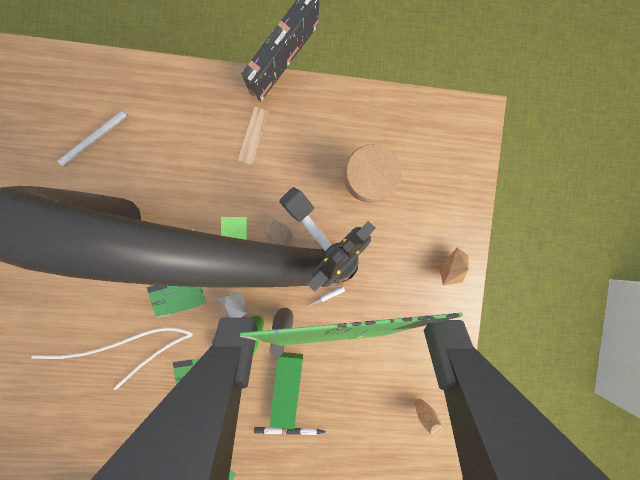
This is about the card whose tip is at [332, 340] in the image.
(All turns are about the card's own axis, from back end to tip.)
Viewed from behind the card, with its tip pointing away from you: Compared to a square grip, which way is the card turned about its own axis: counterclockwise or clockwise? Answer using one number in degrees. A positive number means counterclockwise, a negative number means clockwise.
+5.6
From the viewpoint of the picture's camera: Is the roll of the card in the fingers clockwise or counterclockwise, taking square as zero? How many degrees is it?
5.6° counterclockwise
